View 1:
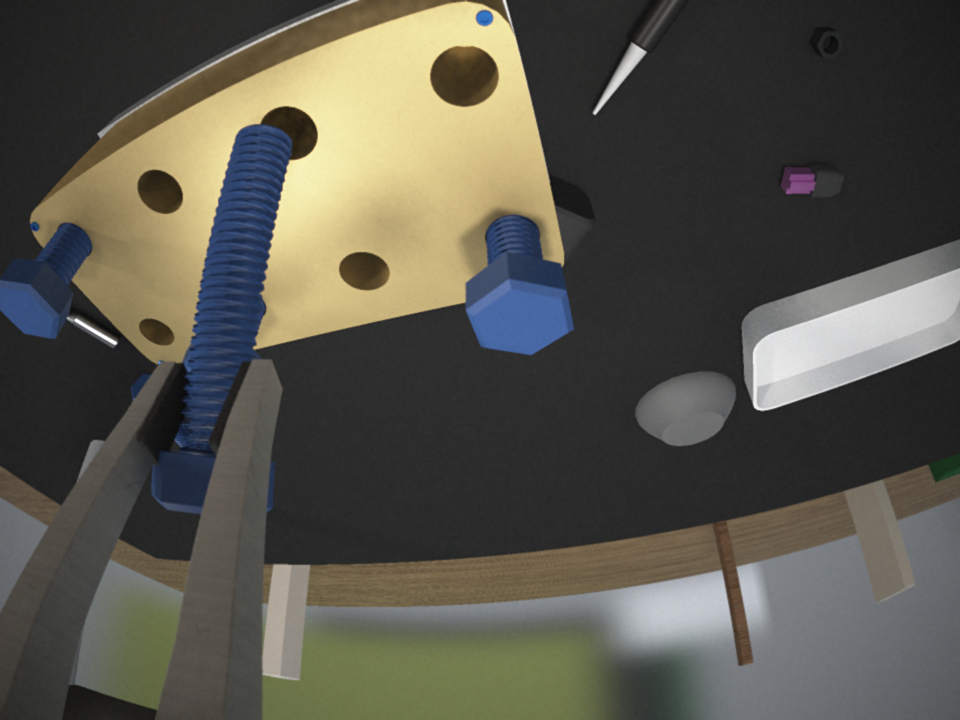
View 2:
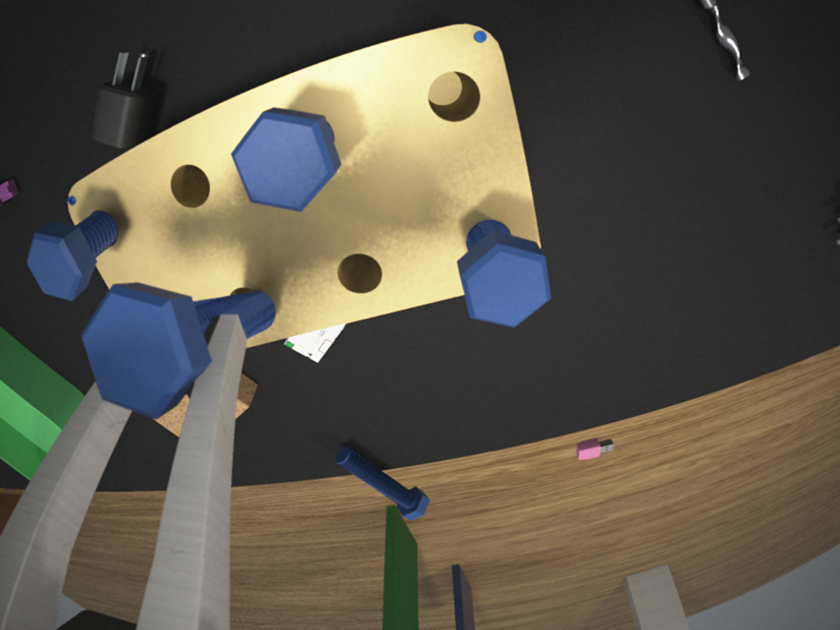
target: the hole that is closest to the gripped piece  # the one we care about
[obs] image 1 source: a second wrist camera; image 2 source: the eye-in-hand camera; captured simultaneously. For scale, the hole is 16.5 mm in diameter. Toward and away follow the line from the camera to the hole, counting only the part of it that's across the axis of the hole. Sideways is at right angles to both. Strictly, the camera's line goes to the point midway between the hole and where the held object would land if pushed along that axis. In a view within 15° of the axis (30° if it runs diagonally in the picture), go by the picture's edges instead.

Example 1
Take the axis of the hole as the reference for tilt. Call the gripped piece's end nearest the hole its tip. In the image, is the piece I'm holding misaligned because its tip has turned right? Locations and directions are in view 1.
No

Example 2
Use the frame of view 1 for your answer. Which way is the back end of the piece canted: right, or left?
It's canted right.

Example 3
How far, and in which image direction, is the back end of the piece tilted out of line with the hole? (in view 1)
16° to the right

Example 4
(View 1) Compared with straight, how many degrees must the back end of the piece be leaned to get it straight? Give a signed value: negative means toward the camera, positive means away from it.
-22°

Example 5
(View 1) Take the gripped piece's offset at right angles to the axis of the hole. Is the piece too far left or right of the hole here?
left

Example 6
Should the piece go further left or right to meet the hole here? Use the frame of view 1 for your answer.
right

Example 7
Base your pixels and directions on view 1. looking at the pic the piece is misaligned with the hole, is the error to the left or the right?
to the left
